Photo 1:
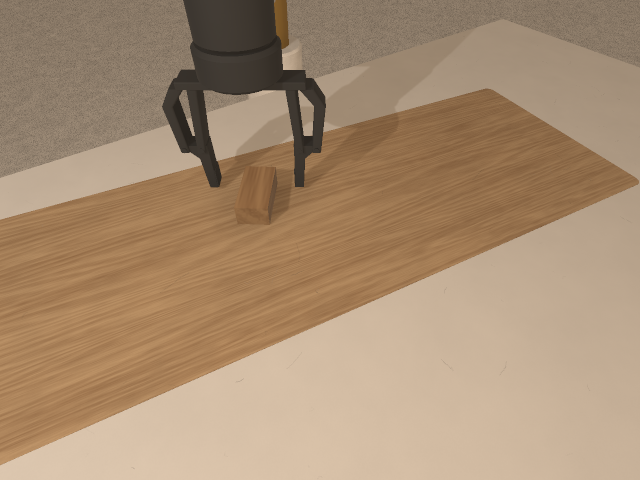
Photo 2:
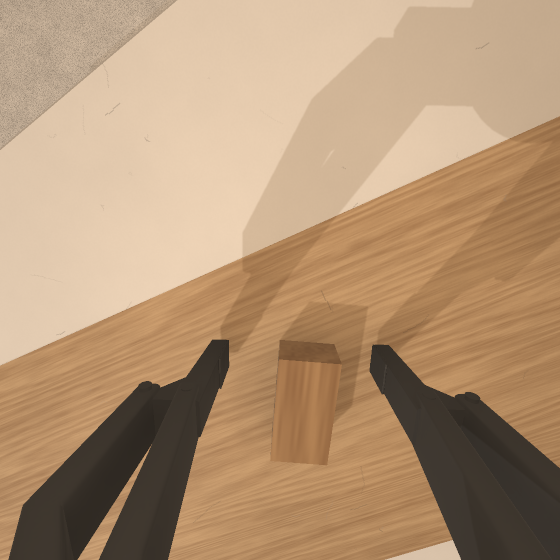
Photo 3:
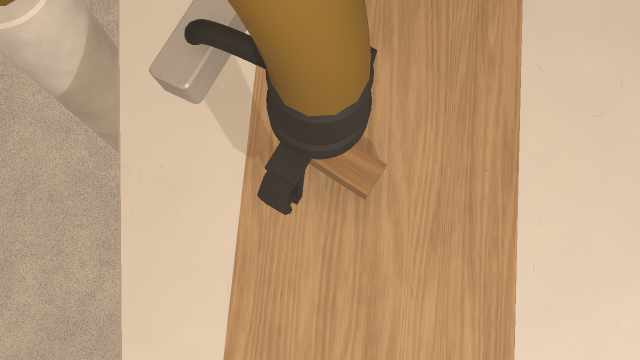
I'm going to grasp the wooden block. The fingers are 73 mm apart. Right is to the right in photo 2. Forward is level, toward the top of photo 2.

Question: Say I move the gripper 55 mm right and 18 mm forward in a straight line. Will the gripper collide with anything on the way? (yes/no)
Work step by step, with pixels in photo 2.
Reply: Path of the gripper's tip: [299, 355] to [410, 323]
Height above the table: 5 mm to 5 mm
After 28 mm, a finger hits the wooden block at [278, 367].
Answer: yes
